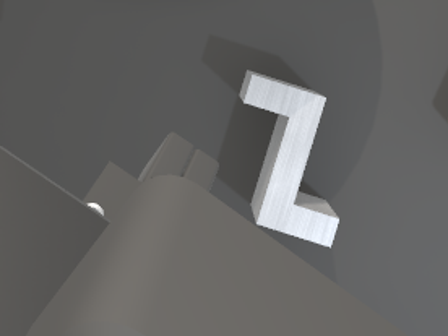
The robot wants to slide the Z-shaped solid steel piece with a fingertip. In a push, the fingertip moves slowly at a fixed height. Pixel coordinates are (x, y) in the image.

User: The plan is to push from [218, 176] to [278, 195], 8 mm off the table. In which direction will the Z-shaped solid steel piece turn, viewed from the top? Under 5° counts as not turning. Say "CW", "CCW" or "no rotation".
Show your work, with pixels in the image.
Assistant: In the image, it goes mostly right.
The center of mass is at [286, 153].
The push's line passes below the center of mass.
Pushing right, below the center of mass, turns it counterclockwise.
Answer: CCW
